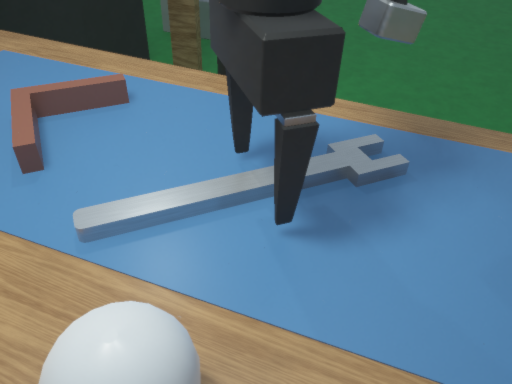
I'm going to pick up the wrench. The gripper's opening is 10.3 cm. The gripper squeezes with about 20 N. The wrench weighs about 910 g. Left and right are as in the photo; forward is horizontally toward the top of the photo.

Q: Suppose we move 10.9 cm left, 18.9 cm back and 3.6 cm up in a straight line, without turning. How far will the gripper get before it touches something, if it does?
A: About 12.5 cm
